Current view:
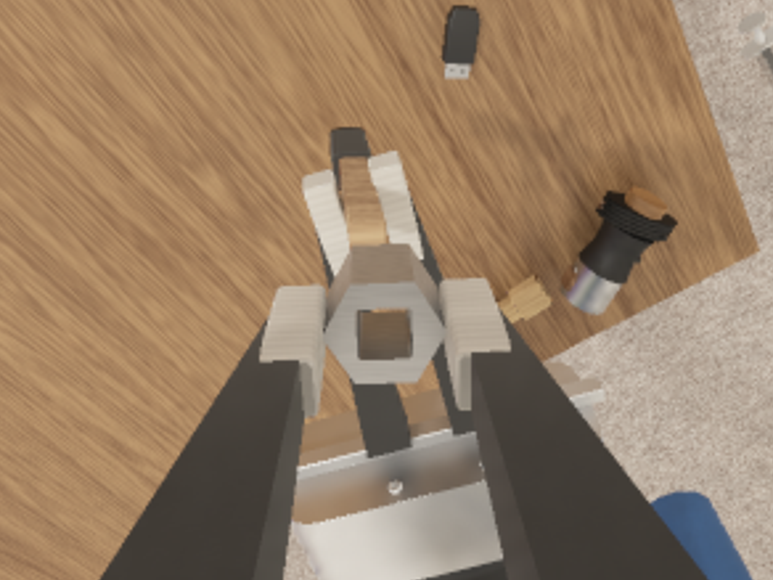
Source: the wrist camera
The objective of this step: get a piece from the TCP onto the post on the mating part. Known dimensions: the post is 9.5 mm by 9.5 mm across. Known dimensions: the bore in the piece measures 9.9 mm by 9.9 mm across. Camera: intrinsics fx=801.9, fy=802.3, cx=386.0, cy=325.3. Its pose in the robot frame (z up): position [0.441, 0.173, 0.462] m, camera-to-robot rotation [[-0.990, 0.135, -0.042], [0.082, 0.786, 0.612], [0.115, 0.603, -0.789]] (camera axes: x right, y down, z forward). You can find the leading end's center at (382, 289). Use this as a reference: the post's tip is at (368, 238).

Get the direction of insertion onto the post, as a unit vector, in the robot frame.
[0.00, 0.21, -0.98]

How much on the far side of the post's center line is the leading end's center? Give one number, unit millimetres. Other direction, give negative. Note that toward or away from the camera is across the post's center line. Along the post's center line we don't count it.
-4.7

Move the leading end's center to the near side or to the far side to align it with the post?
Far side

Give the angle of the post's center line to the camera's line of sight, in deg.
19

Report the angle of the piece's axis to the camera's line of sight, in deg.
21

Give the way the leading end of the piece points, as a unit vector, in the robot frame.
[-0.07, 0.25, -0.97]

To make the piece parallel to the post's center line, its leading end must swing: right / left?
Left

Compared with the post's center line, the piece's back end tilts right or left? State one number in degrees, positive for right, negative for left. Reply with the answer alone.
-4

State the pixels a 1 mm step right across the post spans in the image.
3.9

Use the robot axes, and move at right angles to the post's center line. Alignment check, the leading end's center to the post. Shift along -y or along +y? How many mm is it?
4.6 mm +y

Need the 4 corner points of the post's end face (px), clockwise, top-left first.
(351, 224), (383, 222), (384, 252), (353, 254)

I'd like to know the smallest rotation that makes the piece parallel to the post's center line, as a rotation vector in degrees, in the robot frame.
[-2, -4, -1]

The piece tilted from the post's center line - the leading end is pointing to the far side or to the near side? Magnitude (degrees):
3 degrees to the far side

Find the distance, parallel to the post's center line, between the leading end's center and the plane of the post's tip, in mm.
45.7 mm

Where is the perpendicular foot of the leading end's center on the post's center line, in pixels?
(384, 310)

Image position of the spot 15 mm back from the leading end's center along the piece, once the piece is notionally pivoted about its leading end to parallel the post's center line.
(389, 320)

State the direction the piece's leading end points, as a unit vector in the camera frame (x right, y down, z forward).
[-0.02, -0.39, 0.92]

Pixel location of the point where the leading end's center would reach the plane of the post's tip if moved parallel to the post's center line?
(366, 221)

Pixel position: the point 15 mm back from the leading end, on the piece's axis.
(383, 318)
